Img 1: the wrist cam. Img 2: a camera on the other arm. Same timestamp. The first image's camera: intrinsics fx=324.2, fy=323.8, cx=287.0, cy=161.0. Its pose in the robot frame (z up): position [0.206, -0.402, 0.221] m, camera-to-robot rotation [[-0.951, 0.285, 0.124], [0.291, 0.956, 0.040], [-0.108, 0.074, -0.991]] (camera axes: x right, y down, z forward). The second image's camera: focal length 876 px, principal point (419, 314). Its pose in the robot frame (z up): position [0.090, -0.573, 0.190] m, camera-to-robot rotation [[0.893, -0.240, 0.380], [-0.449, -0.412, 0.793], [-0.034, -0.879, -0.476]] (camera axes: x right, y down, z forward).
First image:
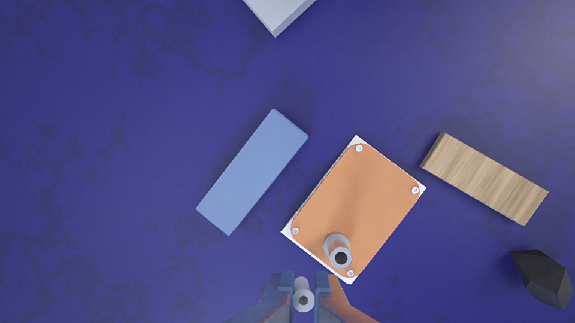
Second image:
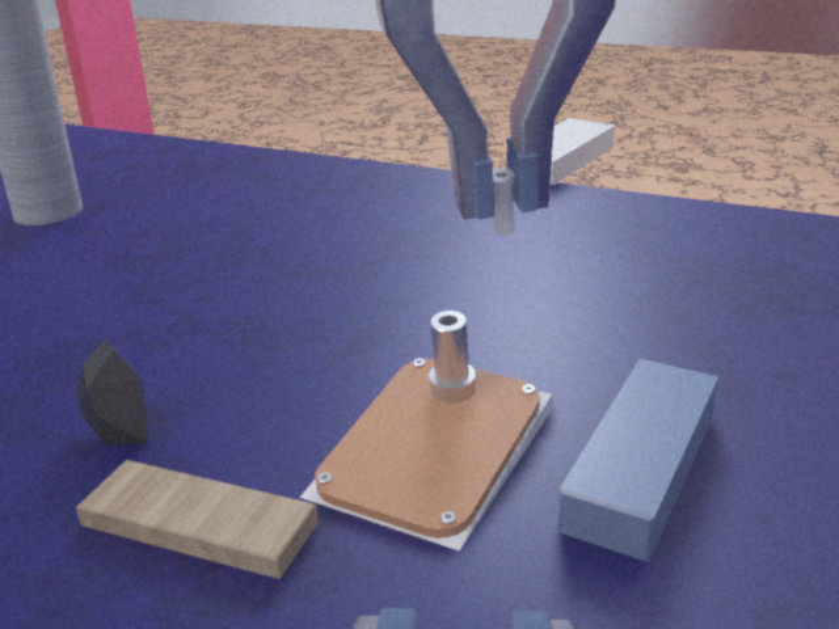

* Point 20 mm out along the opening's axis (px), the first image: (345, 270)
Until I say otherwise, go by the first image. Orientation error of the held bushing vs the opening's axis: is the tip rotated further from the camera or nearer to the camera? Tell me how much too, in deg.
Further, 2.2°
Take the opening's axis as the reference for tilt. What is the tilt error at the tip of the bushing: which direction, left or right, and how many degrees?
Left, 3.6°
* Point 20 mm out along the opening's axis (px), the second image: (444, 271)
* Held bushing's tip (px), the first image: (301, 283)
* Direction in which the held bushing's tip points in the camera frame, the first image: [0.00, 0.05, 1.00]
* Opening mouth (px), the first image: (341, 258)
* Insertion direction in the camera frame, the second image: [0.08, 0.83, 0.55]
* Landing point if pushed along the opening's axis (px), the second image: (506, 305)
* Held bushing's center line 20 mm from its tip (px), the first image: (303, 299)
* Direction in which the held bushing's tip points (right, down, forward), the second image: [0.12, 0.80, 0.59]
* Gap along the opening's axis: 30.6 mm
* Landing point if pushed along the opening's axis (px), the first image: (301, 263)
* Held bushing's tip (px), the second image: (504, 229)
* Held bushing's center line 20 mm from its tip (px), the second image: (500, 176)
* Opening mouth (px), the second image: (448, 320)
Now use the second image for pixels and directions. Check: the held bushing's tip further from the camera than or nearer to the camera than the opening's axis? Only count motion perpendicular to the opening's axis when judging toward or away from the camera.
Further
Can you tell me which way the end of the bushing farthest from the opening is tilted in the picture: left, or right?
Left
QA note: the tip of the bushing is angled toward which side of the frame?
Right
